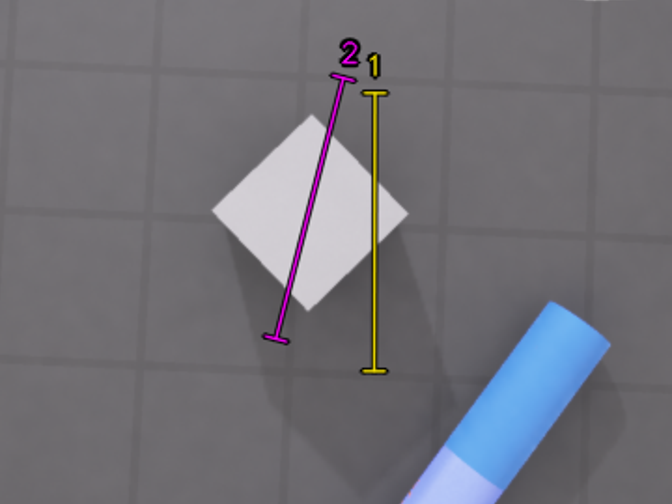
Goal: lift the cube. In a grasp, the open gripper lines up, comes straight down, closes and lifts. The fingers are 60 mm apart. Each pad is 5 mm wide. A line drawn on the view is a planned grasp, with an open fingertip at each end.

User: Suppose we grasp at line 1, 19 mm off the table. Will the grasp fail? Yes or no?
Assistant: Yes
